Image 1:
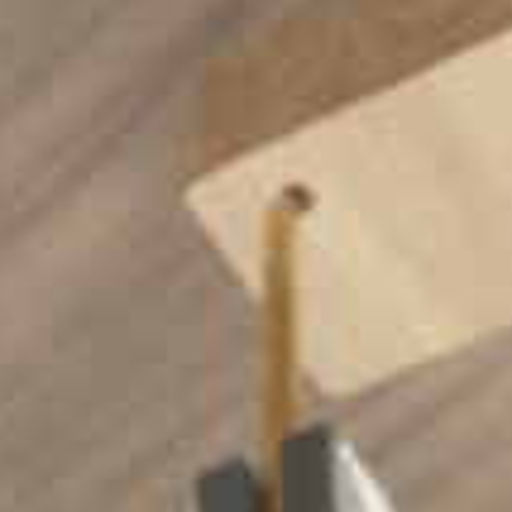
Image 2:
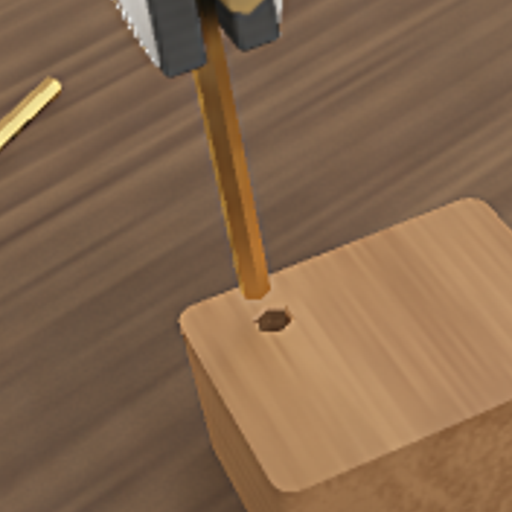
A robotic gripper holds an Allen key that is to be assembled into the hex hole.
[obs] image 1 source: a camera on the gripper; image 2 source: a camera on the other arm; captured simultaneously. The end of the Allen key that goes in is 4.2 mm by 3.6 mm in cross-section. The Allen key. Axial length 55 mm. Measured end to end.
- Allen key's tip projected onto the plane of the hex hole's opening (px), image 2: (260, 311)
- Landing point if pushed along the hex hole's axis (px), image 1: (279, 191)
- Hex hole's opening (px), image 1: (296, 201)
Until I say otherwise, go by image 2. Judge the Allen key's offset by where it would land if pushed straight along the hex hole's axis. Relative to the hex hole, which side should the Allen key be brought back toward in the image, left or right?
Right
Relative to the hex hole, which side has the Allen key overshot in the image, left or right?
Left
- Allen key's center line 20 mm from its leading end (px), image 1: (281, 327)
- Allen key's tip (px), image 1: (280, 210)
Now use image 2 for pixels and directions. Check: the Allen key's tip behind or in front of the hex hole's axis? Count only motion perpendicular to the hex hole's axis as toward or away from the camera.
Behind
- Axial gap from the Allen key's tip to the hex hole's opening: 4 mm
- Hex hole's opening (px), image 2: (273, 318)
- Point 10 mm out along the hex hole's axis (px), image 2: (261, 262)
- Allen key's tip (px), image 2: (255, 291)
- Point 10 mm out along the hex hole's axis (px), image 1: (297, 254)
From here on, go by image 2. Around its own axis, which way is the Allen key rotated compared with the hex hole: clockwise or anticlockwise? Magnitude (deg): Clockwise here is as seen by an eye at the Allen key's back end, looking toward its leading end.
Hard to tell from this view: probably between 27° clockwise and 5° anticlockwise. I'd look again from closer, or from another side.
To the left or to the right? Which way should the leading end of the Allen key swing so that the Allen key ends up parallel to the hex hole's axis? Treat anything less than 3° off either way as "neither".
neither
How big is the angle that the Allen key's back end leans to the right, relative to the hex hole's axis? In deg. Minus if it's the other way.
0
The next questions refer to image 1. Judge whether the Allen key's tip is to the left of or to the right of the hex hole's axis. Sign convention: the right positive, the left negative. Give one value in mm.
-2
